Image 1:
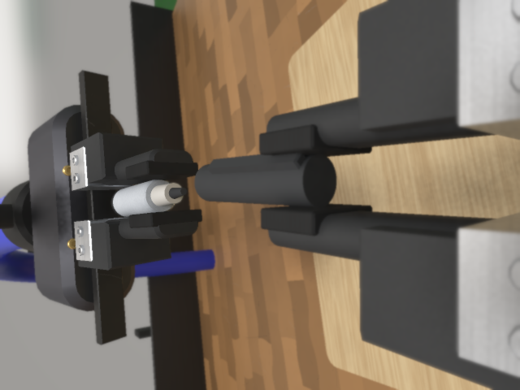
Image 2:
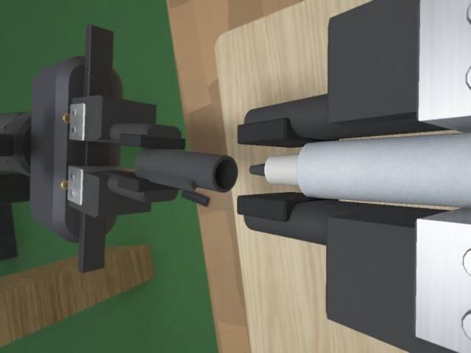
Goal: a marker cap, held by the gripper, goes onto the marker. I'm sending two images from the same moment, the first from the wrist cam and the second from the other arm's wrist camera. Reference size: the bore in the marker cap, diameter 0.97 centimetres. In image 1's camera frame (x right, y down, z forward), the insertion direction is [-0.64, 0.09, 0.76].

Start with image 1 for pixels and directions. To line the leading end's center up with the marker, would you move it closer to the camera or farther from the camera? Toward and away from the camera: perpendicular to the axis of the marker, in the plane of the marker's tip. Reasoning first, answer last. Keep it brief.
Image 1: leading end at [210, 182], marker at [183, 191]
Image 2: leading end at [225, 174], marker at [251, 169]
Let g be the gap along the axis, d the offset away from image 1's camera, and s the offset downward in image 1
s ≈ -1.0 mm
In image 1 it looks 8.9 mm out along the axis: 0.48 g + 0.88 d + 0.01 s = 8.9
In image 2 it looks 8.5 mm out along the axis: 0.77 g - 0.63 d - 0.1 s = 8.5
Solving: g = 13.3 mm, d = 2.9 mm
So: closer
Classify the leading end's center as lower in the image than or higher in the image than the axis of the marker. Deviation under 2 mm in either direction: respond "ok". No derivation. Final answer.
ok
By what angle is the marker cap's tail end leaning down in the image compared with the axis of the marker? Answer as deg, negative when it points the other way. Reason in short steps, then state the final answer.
Leading end at [210, 182]
30 mm back along its center line: [272, 181]
If it were straight, that would be at [270, 169]
The difference has a component of 11.7 px down in the image
At about 3.78 px/mm, that's 11.7 / 3.78 = 3.1 mm
Its tail end leans asin(3.1 / 30) = 6° that way, so its leading end points up in the image
So: 6
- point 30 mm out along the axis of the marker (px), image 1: [233, 181]
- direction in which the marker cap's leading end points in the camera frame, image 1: [-0.66, -0.02, 0.76]
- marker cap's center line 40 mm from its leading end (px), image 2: [156, 163]
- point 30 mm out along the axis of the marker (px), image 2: [186, 169]
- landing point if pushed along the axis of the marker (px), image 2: [257, 174]
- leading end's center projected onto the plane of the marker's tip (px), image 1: [190, 186]
